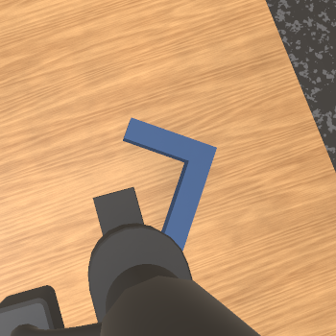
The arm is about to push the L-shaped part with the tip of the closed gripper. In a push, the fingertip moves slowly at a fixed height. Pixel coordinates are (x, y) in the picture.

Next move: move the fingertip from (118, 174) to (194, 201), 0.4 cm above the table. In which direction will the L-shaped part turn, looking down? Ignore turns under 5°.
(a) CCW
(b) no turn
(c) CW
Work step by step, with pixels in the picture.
In the picture, it goes mostly right.
The center of mass is at (175, 176).
The push's line passes below the center of mass.
Pushing right, below the center of mass, turns it counterclockwise.
Answer: a
